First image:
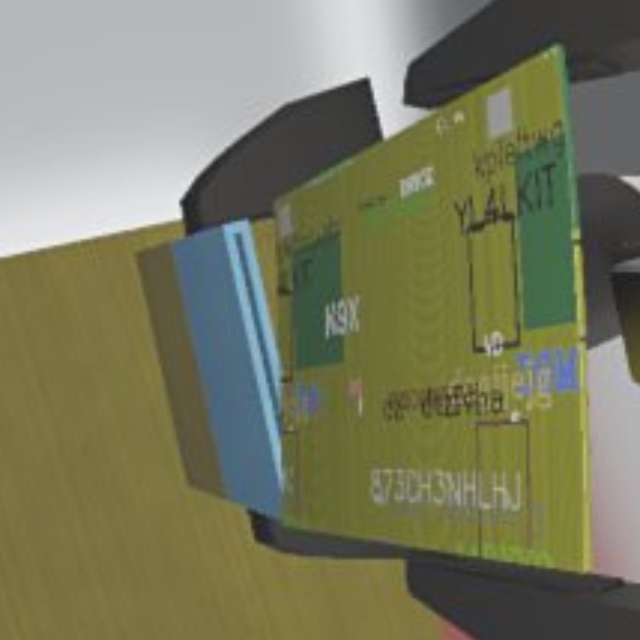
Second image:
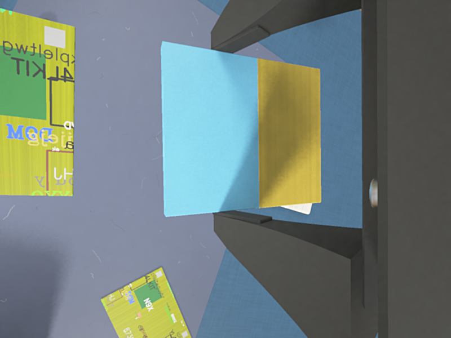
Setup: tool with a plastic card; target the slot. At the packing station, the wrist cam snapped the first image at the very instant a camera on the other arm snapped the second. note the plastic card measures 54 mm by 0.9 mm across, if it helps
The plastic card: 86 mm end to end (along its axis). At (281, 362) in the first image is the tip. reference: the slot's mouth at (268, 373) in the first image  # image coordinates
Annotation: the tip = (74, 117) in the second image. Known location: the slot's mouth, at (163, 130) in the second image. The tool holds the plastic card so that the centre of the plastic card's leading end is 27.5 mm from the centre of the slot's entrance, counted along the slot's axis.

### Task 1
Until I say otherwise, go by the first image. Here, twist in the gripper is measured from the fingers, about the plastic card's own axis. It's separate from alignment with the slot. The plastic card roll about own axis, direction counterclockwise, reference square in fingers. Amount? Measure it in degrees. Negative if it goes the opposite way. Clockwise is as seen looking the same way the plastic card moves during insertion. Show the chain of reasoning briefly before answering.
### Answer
Across its tip, its midline runs from (276, 209) to (285, 517)
Square in the fingers, that would run from (276, 209) to (284, 517)
So it's rolled about 0°
So: 0

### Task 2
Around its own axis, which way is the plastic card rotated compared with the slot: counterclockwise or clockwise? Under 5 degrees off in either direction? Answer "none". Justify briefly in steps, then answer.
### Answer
Across its tip, its midline runs from (276, 209) to (285, 517)
Matched to the slot, that would run from (243, 212) to (317, 511)
So it's rolled about 13° clockwise
So: clockwise

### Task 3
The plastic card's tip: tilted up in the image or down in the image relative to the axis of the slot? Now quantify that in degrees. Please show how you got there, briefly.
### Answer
Tip at (281, 362)
50 mm back along its center line: (419, 334)
If it were straight, that would be at (424, 366)
The difference has a component of 31.2 px up in the image
At about 7.9 px/mm, that's 31.2 / 7.9 = 3.9 mm
Its rear end leans asin(3.9 / 50) = 4° that way, so its tip points down in the image
So: 4 degrees down

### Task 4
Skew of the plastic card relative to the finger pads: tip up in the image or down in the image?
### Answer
down

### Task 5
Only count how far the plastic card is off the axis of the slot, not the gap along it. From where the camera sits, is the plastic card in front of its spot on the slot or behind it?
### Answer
in front

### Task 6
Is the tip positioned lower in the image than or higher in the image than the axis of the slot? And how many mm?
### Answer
2.0 mm higher

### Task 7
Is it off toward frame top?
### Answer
Yes
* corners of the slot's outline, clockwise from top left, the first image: (235, 238), (241, 236), (300, 505), (294, 506)
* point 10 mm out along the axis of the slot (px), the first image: (288, 374)
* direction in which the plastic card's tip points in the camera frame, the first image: [-0.27, 0.08, 0.96]
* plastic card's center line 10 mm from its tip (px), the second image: (36, 112)
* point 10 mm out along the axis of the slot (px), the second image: (131, 129)
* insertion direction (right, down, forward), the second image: [0.93, -0.02, 0.37]
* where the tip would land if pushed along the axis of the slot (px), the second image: (160, 121)
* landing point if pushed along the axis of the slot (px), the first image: (227, 360)

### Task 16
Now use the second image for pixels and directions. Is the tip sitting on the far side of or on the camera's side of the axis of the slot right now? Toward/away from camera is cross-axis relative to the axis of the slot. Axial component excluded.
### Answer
far side
